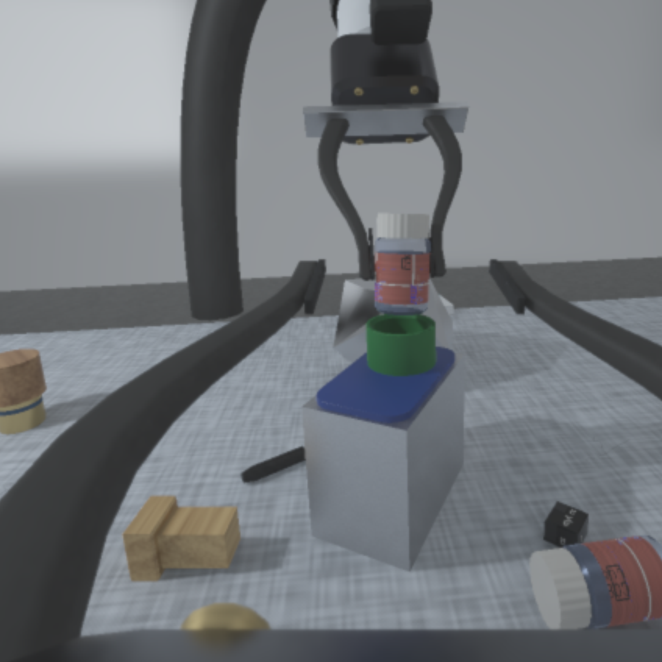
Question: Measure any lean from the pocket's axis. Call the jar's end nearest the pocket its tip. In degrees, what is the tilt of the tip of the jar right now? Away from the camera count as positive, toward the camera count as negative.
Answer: -7°

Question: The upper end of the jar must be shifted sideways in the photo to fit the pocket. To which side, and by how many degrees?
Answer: Left, 3°

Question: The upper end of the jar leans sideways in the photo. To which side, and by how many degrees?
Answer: Right, 3°

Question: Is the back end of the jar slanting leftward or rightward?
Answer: It slants rightward.
